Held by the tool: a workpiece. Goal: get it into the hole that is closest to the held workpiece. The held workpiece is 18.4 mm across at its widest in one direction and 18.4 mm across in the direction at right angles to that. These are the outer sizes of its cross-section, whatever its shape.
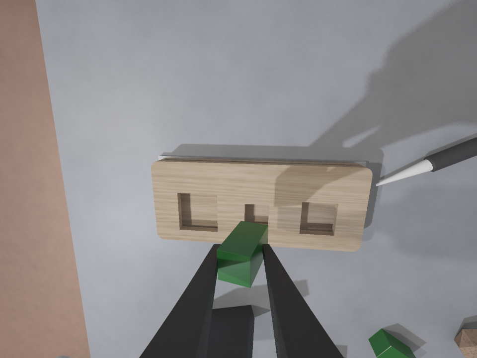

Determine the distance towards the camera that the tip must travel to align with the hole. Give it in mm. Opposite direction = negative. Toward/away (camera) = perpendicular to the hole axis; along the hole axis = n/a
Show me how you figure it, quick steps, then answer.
Tip at [254, 235], hole at [256, 215]
Gap along the axis ≈ 34.4 mm
Pushed straight in, it lands at [256, 214]
Its miss has a component of 1.1 px towards the camera
Scale that way ≈ 1.16 px/mm
Offset = 1.1 / 1.16 = 0.9 mm
Answer: -0.9
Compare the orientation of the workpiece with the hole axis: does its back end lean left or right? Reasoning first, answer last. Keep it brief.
Tip at [254, 235]
30 mm back along its center line: [237, 261]
If it were straight, that would be at [251, 263]
The difference has a component of 13.7 px left
At about 1.88 px/mm, that's 13.7 / 1.88 = 7.3 mm
Its back end leans asin(7.3 / 30) = 14° that way, so its tip points right
Answer: left
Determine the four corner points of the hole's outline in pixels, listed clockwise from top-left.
[244, 203], [269, 205], [268, 227], [244, 226]
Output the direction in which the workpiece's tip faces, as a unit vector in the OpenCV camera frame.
[0.35, -0.27, 0.90]
